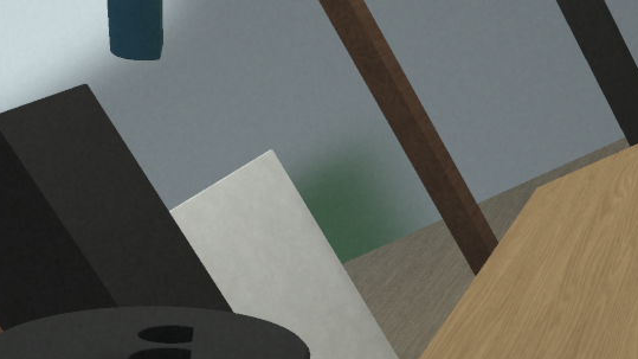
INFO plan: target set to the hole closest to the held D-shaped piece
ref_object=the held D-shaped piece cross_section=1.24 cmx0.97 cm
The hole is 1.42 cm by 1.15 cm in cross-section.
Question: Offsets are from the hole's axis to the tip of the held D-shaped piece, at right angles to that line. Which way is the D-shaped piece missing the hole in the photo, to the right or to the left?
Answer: It's missing it to the left.
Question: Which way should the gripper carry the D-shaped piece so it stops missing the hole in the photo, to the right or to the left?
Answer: It should carry it to the right.
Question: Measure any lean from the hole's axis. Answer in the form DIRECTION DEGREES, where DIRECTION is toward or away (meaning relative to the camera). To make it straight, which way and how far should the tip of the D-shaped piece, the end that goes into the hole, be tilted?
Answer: toward 22
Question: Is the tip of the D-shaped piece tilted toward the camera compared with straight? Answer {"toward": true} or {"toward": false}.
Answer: {"toward": false}
